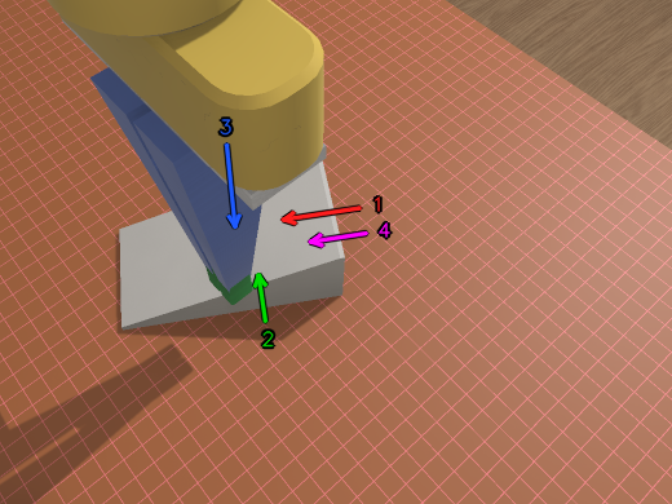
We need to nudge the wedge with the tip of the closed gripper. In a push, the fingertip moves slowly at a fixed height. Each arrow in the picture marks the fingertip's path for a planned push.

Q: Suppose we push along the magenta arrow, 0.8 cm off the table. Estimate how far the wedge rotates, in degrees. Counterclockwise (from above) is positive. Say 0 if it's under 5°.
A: 0
